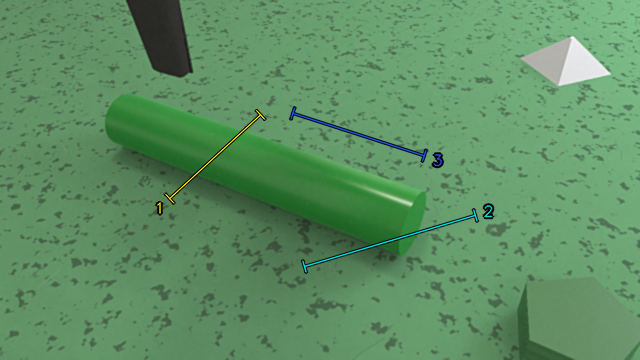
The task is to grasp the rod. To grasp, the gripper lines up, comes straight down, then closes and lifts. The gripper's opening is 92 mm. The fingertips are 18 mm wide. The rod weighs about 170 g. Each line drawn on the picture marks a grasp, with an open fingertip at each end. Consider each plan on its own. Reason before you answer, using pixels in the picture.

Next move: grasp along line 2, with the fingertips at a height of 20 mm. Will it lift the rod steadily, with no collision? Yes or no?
Open fingertips: (304, 266) and (475, 215)
Way in: clear.
The fingers overlap it by 15 mm from their tips.
They meet a corner or a slope.
That's too steep for friction to hold.
Answer: No

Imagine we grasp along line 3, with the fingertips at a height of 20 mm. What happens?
Open fingertips: (292, 113) and (424, 155)
Way in: clear.
Between the pads: nothing. They close 27 mm to the side of it.
Answer: The fingers miss it, and close on air.
